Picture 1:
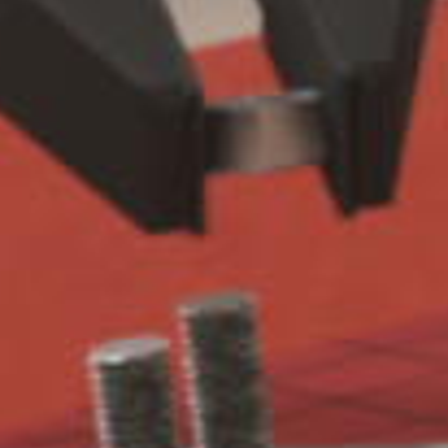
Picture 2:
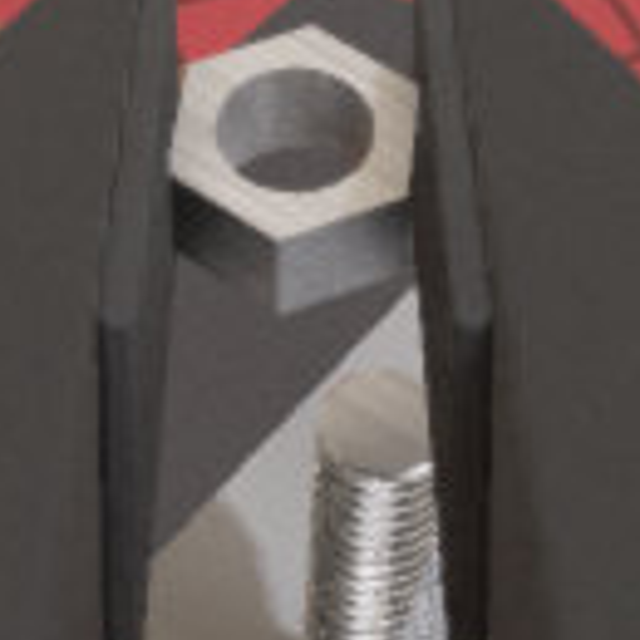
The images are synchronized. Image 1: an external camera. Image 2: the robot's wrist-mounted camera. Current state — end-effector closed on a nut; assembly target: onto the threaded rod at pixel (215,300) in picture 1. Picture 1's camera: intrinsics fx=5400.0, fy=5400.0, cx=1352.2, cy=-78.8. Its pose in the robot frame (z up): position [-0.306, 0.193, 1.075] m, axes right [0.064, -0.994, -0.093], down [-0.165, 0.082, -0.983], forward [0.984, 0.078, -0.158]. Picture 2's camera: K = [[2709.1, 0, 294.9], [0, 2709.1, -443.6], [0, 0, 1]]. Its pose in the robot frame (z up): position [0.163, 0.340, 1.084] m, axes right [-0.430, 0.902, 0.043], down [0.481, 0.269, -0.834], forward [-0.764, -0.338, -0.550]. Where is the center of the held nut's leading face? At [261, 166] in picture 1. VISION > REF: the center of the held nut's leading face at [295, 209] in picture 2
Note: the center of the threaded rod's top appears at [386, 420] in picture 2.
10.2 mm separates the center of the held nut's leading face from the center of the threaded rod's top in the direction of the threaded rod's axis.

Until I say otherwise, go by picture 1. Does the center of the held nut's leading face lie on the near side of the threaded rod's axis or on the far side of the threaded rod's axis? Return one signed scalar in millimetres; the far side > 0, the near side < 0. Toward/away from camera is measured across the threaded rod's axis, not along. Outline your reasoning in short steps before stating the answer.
Picture 1: lower end at [261, 166], threaded rod at [215, 300]
Picture 2: lower end at [295, 209], threaded rod at [386, 420]
Let g be the gap along the axis, d the offset away from picture 1's camera, and s the offset to the right in picture 1
s ≈ 4.7 mm
In picture 1 it looks 9.6 mm out along the axis: 0.98 g + 0.2 d = 9.6
In picture 2 it looks 7.9 mm out along the axis: 0.63 g - 0.77 d + 0.04 s = 7.9
Solving: g = 10.1 mm, d = -1.7 mm
Final answer: -1.7
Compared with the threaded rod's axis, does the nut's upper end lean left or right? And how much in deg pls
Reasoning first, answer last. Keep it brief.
Lower end at [261, 166]
10 mm back along its center line: [248, 36]
If it were straight, that would be at [244, 38]
The difference has a component of 4.0 px right
At about 13.45 px/mm, that's 4.0 / 13.45 = 0.3 mm
Its upper end leans asin(0.3 / 10) = 2° that way, so its lower end points left
Final answer: 2 degrees right
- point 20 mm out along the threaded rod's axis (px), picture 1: [182, 44]
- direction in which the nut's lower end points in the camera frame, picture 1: [0.08, 0.99, 0.06]
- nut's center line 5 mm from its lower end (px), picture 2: [295, 130]
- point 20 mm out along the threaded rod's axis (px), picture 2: [417, 81]
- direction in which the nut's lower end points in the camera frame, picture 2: [0.00, 0.79, 0.62]
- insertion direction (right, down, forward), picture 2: [-0.04, 0.83, 0.55]
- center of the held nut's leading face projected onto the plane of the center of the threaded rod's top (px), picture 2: [285, 372]
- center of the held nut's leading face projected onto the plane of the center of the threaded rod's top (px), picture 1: [278, 296]
